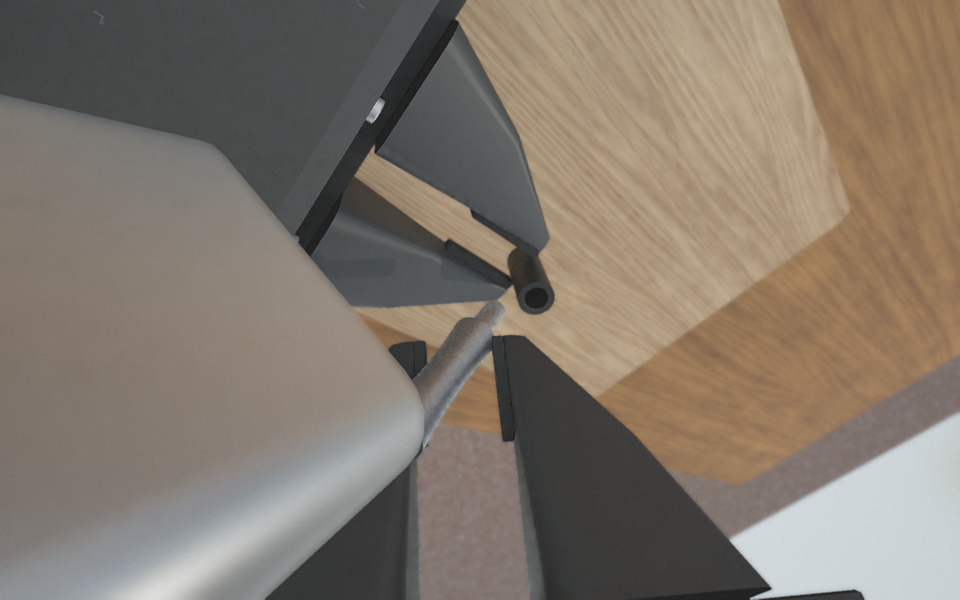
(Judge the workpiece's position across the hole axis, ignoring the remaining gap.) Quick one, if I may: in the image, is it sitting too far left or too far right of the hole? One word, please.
left
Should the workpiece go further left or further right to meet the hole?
right
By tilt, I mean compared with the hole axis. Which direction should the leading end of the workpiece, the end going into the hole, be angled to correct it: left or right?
left
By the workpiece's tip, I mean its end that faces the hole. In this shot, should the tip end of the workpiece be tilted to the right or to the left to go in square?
It should be tilted to the left.
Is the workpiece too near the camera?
Yes
